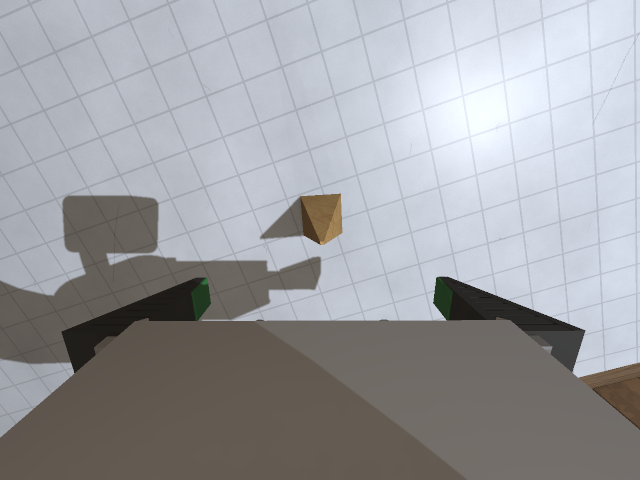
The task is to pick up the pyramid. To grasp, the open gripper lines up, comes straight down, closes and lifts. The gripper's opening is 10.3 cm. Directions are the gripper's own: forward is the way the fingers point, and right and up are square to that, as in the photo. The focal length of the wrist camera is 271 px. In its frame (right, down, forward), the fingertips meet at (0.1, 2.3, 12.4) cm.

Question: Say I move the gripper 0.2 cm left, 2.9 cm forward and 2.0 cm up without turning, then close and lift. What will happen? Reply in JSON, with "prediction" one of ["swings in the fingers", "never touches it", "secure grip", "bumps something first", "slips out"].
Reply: {"prediction": "secure grip"}
